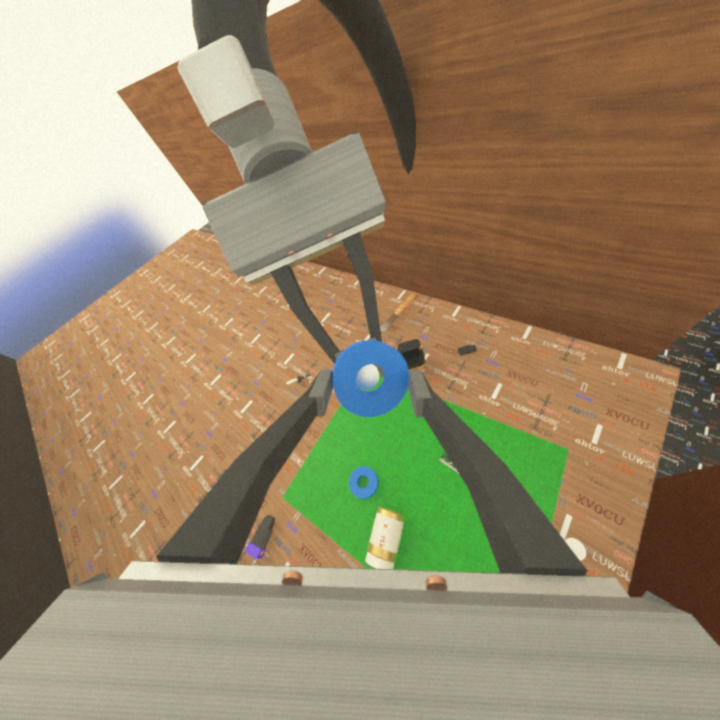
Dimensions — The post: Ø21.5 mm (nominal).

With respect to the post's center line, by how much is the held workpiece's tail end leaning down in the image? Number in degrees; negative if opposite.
4.9

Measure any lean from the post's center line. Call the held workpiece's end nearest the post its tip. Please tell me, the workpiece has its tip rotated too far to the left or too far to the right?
Too far to the left.

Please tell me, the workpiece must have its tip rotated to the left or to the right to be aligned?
To the right.

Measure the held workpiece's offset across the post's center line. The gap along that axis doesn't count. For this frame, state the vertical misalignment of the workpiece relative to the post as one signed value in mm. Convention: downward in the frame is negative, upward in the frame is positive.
+2.3 mm

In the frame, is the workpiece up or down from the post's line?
It's up from the line in the frame.

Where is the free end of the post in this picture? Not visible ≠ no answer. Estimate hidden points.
(365, 376)

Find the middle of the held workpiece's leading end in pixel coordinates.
(369, 376)

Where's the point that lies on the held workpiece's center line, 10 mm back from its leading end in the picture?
(371, 380)

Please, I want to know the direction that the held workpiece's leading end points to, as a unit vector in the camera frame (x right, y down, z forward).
[-0.17, -0.18, 0.97]

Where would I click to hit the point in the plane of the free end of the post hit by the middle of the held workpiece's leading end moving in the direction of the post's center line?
(369, 373)
